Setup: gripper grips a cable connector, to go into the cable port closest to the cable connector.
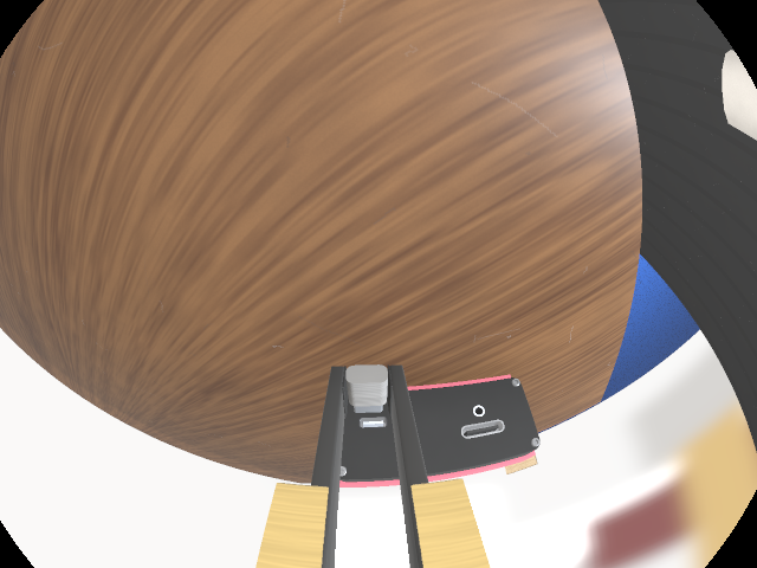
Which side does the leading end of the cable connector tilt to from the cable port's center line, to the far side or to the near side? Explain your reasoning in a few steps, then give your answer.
If it were straight, the cable connector would be seen about 22° from end-on
It's seen about 32° from end-on
Its tail end leans 32 - 22 = 10° to the far side, so its leading end points to the near side
Answer: near side

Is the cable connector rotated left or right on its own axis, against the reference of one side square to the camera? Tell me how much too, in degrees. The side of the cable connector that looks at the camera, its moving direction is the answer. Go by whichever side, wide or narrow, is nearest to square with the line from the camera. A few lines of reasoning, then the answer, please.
Across its leading end, its midline runs from [354, 408] to [382, 408]
Square to the camera, that would run from [354, 408] to [382, 407]
So it's rolled about 1° left
Answer: 1 degree left

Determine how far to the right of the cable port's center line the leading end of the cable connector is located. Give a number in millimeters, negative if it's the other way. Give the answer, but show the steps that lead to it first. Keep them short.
Leading end at [368, 408], cable port at [373, 422]
Gap along the axis ≈ 18.2 mm
Pushed straight in, it lands at [368, 418]
Its miss has a component of 4.8 px left
Scale that way ≈ 1.49 px/mm
Offset = 4.8 / 1.49 = 3.2 mm
Answer: -3.2

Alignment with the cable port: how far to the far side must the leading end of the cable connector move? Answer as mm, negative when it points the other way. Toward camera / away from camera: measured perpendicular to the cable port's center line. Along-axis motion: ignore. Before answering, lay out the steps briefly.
Leading end at [368, 408], cable port at [373, 422]
Gap along the axis ≈ 18.2 mm
Pushed straight in, it lands at [368, 418]
Its miss has a component of 4.0 px to the far side
Scale that way ≈ 1.35 px/mm
Offset = 4.0 / 1.35 = 3.0 mm
Answer: -3.0

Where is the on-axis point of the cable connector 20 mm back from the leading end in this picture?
[367, 390]

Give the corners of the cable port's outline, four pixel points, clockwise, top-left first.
[359, 418], [386, 416], [386, 426], [360, 427]

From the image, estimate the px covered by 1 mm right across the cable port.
1.5

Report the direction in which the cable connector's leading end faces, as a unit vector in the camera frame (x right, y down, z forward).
[0.02, 0.84, 0.54]

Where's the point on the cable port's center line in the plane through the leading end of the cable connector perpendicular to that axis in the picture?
[373, 412]

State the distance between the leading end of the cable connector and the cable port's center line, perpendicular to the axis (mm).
4.4
